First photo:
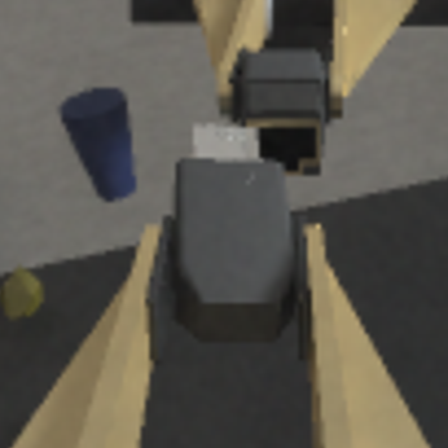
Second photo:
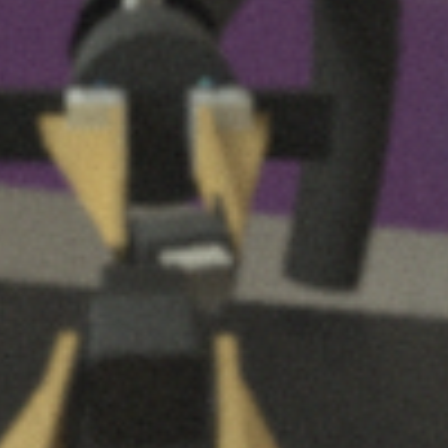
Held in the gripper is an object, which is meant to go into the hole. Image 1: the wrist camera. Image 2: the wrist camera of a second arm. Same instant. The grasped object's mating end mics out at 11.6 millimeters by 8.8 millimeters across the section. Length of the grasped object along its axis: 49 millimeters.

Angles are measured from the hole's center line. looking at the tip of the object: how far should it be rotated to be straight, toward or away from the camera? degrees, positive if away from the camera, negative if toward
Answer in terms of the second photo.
+11°
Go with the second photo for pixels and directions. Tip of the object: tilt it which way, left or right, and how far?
6° to the left
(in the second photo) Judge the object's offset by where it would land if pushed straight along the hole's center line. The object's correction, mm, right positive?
-11 mm
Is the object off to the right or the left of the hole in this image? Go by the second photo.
The right
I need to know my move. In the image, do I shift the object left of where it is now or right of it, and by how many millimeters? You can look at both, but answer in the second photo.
Left of it, 11 mm
